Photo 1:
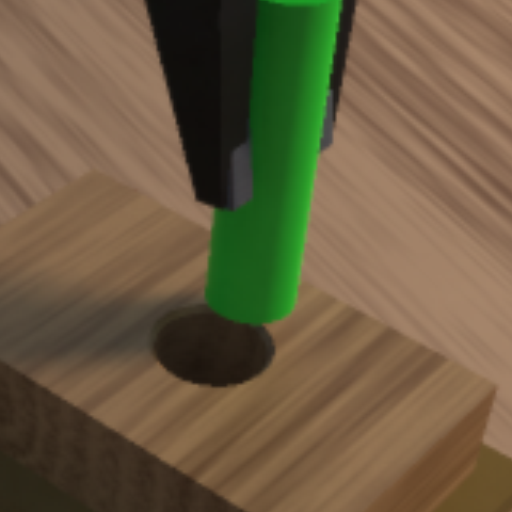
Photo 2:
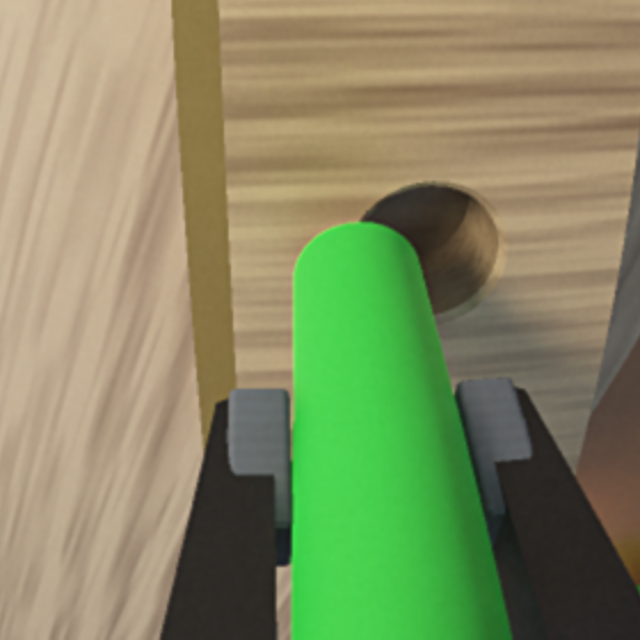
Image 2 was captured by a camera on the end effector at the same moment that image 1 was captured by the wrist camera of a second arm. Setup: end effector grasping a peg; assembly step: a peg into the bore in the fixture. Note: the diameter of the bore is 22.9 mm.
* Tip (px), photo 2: [357, 278]
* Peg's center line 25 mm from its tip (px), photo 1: [264, 189]
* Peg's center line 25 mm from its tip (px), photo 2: [371, 387]
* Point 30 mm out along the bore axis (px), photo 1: [226, 220]
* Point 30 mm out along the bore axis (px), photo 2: [472, 374]
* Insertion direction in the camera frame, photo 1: [-0.07, 0.70, 0.71]
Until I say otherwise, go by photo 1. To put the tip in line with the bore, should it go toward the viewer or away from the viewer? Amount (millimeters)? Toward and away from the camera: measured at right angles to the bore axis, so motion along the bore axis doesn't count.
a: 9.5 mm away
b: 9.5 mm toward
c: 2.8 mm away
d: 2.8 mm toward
b
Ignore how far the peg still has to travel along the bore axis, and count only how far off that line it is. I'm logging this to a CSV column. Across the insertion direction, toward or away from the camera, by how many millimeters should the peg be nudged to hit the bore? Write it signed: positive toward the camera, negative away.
9.5
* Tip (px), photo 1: [250, 296]
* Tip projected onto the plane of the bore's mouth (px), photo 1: [247, 318]
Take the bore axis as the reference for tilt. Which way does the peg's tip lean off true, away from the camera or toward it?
Toward
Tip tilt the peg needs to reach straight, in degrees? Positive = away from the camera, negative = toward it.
+3°
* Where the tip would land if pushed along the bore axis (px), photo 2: [353, 259]
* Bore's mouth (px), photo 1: [211, 344]
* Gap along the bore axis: 5.7 mm
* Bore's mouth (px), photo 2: [428, 257]
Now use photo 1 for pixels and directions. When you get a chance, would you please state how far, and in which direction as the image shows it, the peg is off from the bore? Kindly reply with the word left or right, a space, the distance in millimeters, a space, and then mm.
right 6.4 mm
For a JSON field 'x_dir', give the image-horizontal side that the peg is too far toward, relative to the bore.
right
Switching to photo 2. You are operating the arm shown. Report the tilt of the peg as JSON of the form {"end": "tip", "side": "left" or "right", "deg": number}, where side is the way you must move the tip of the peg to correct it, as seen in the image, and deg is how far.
{"end": "tip", "side": "left", "deg": 2}
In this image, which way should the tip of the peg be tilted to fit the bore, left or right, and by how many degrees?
Left, 2 degrees
